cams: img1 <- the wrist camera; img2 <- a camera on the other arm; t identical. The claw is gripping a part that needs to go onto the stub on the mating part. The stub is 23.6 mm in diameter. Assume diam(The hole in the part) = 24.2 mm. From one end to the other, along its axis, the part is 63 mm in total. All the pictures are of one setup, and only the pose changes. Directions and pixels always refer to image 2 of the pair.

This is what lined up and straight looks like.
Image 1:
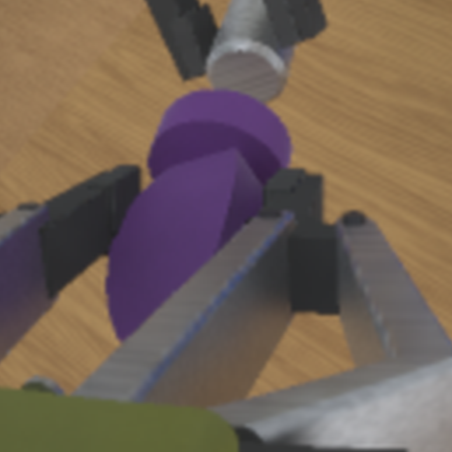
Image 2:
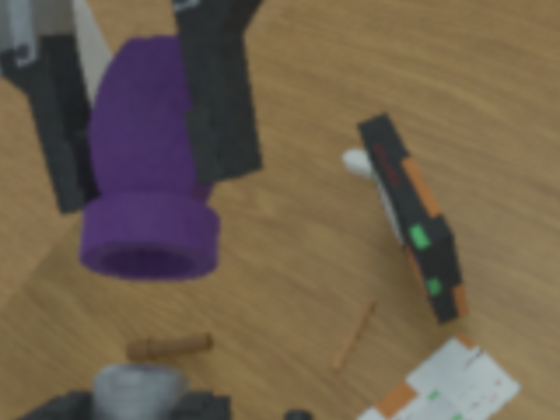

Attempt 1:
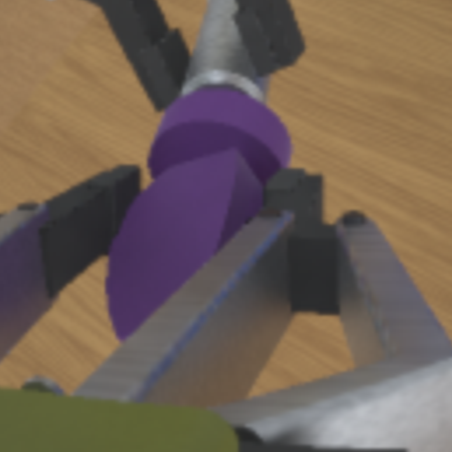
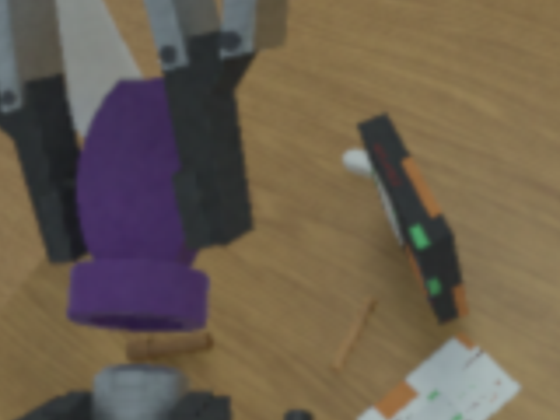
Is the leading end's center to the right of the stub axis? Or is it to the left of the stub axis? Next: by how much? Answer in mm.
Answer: left, 2 mm
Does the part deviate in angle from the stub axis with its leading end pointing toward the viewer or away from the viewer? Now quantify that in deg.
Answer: away, 4 degrees
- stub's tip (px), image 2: (142, 371)

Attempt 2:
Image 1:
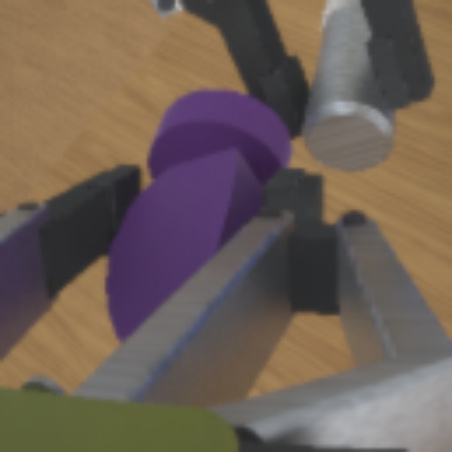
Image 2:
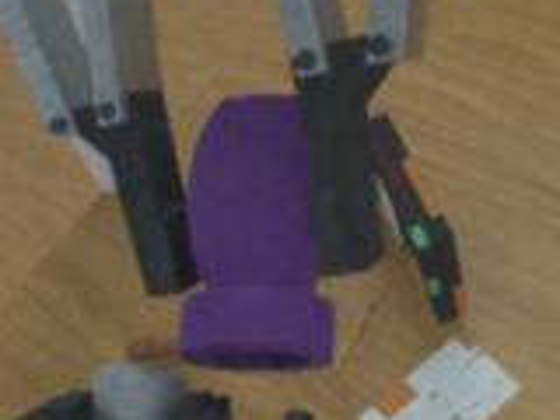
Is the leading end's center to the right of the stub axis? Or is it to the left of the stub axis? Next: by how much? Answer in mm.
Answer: right, 26 mm
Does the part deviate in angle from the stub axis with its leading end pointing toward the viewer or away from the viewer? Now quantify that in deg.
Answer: toward, 1 degree
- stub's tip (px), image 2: (142, 371)

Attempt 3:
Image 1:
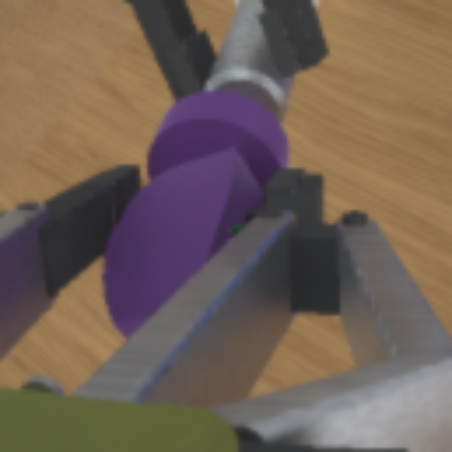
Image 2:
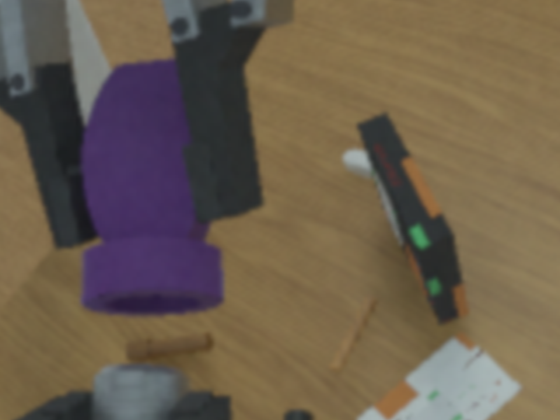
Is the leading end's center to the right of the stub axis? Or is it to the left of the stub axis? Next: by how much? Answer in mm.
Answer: right, 2 mm
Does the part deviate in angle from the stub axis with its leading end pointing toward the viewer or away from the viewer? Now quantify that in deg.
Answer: away, 3 degrees
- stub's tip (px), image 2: (142, 371)
